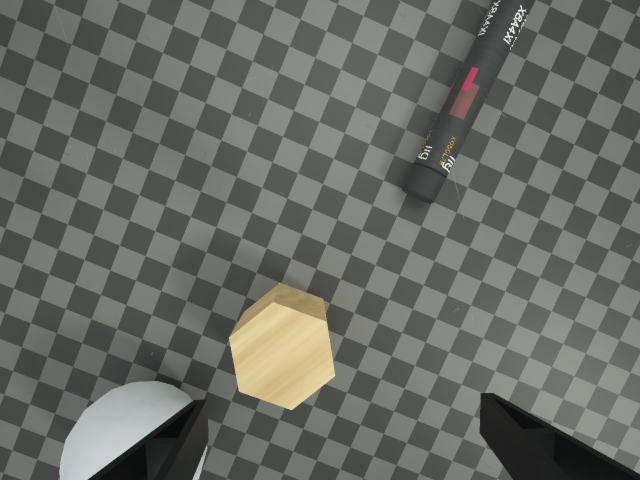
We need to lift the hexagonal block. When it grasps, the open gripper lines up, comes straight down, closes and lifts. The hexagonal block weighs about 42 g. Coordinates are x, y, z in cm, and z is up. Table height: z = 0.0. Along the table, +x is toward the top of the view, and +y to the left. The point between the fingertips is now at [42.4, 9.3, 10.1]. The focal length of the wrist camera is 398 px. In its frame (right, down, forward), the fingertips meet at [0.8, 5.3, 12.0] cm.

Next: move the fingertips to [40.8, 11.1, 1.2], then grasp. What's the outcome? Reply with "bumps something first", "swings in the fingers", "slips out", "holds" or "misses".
holds

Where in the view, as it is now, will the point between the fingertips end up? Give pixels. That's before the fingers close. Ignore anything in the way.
[294, 356]

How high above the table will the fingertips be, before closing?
1.2 cm
